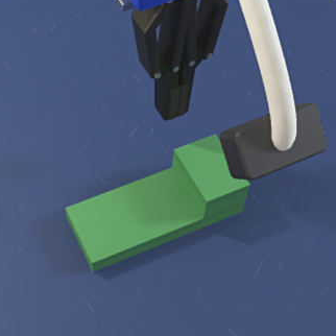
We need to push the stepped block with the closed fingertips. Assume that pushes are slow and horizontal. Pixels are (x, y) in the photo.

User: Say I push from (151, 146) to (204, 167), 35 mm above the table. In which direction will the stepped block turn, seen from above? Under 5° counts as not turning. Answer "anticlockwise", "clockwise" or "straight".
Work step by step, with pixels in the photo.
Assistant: In the photo, it goes mostly right.
The center of mass is at (171, 199). Projected to the push's height, it's at (173, 185).
The push's line passes above the center of mass.
Pushing right, above the center of mass, turns it clockwise.
Answer: clockwise
